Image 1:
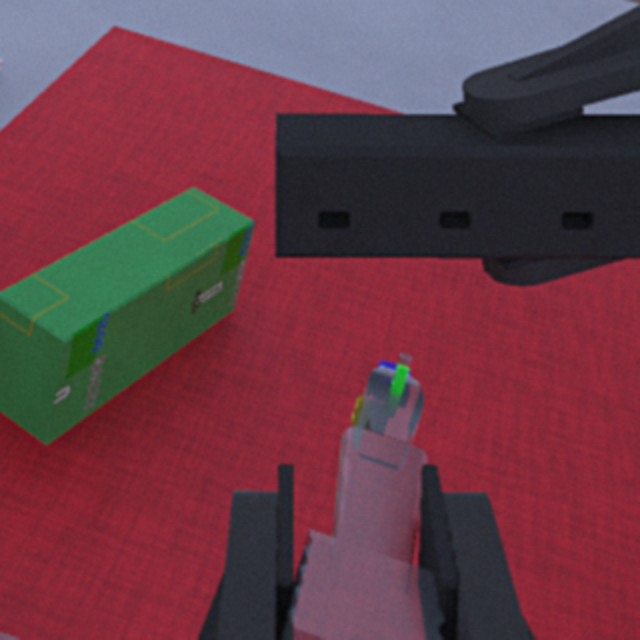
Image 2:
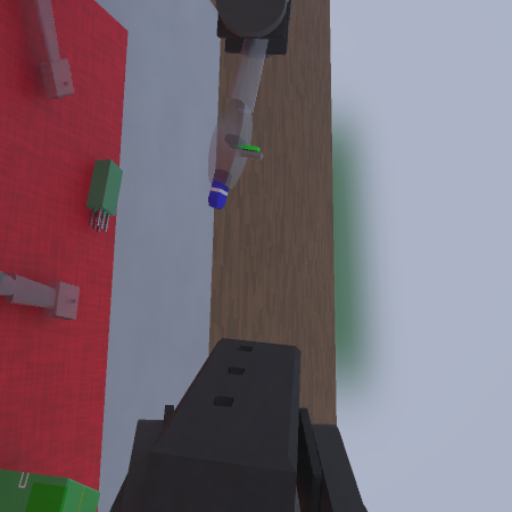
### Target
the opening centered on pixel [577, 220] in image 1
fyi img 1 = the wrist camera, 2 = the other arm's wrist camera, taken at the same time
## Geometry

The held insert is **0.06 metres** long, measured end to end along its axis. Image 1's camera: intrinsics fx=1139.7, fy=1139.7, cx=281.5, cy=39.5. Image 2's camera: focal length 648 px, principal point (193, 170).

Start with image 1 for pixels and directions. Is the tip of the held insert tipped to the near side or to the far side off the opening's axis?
far side

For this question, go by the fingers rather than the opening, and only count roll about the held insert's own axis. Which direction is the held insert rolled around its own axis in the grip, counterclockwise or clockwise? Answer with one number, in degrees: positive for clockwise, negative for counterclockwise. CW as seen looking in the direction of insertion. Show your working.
Across its tip, its midline runs from (382, 366) to (405, 373)
Square in the fingers, that would run from (381, 369) to (405, 370)
So it's rolled about 16° clockwise
Answer: 16

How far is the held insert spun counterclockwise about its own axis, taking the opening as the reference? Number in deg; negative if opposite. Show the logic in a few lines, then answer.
Across its tip, its midline runs from (382, 366) to (405, 373)
Matched to the opening, that would run from (381, 369) to (405, 370)
So it's rolled about 15° clockwise
Answer: -15

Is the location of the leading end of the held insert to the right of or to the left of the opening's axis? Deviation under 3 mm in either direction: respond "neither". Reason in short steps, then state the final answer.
Tip at (393, 369), opening at (577, 220)
Gap along the axis ≈ 29.6 mm
Pushed straight in, it lands at (378, 265)
Its miss has a component of 202.9 px left
Scale that way ≈ 6.49 px/mm
Offset = 202.9 / 6.49 = 31.3 mm
Answer: left
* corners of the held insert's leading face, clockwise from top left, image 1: (384, 360), (407, 367), (403, 379), (380, 372)
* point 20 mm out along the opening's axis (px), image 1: (612, 283)
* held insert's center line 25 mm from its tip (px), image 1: (382, 461)
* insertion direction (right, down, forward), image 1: [0.01, -0.27, 0.96]
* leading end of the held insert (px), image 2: (215, 207)
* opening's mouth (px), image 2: (223, 401)
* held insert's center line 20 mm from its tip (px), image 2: (237, 115)
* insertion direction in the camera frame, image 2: [-0.07, 1.00, -0.04]
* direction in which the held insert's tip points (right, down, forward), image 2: [-0.24, 0.96, -0.14]
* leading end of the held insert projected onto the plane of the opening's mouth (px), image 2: (205, 351)

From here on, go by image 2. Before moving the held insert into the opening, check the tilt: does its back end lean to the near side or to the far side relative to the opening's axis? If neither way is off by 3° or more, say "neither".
far side

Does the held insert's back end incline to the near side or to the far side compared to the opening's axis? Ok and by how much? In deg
far side, 7°

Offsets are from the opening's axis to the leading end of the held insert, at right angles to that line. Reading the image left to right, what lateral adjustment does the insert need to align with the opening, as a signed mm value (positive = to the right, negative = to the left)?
+3.9 mm
